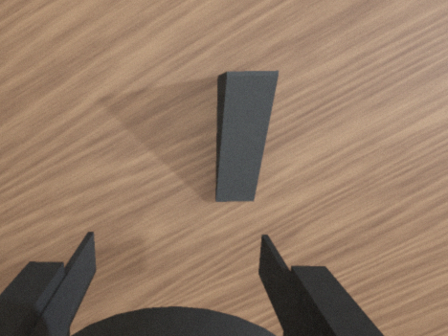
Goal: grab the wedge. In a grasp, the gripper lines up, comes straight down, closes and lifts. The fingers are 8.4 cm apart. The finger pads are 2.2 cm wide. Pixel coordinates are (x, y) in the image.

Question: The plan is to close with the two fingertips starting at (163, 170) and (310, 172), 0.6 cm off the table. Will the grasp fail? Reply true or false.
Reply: false
